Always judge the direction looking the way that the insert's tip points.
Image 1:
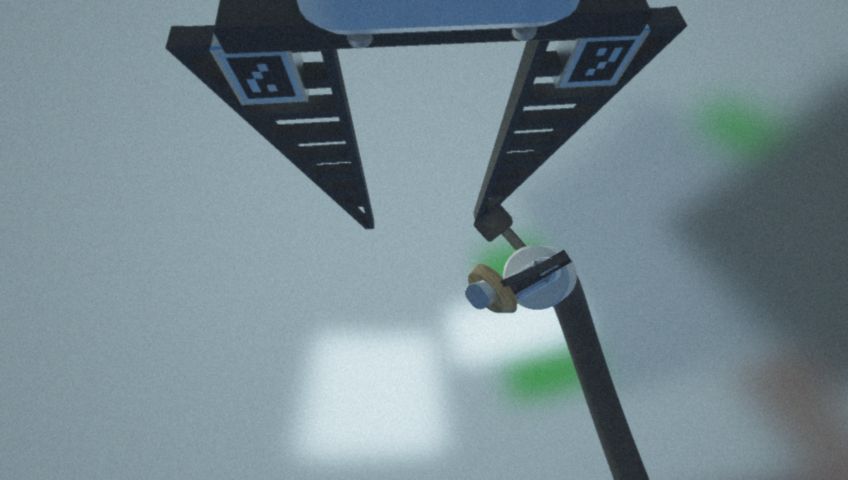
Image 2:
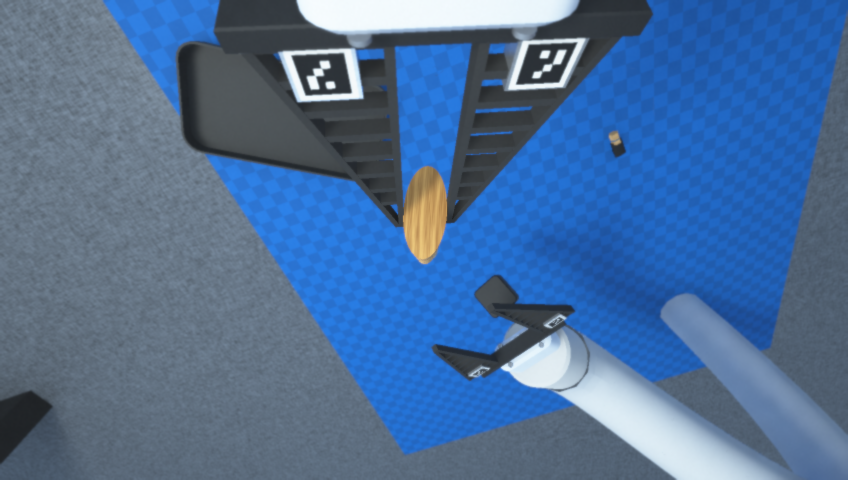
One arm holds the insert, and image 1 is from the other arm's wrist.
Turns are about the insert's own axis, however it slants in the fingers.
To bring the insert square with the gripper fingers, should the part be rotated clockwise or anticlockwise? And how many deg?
Anticlockwise, 8.8°

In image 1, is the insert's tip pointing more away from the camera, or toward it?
Toward
